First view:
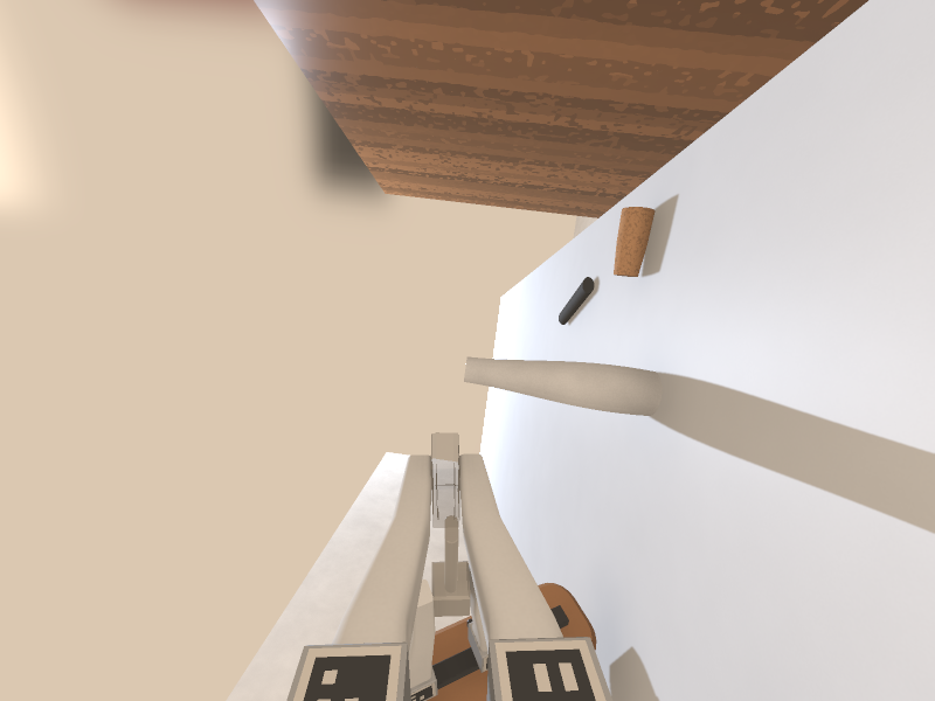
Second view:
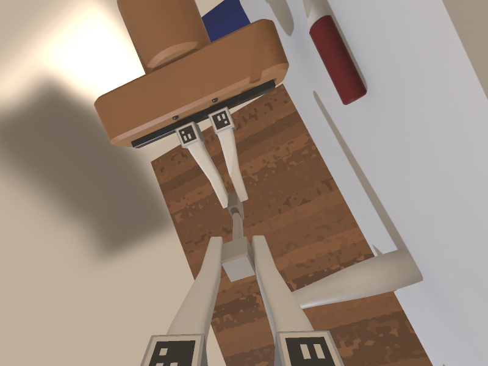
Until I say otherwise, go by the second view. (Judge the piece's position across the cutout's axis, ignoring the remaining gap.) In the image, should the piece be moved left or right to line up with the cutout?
Left

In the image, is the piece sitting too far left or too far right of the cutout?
Right

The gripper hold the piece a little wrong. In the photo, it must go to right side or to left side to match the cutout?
Left side

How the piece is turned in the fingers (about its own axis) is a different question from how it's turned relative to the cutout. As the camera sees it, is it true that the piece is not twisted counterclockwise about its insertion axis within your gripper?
No

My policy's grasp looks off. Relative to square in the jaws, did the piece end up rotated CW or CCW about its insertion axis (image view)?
CCW

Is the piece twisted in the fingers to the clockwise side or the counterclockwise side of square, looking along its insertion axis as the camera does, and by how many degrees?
the counterclockwise side, 20 degrees

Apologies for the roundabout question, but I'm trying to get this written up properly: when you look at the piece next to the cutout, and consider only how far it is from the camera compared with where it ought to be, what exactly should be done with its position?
Move it farther from the camera

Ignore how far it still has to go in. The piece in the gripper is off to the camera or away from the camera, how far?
To the camera, 1.3 mm.
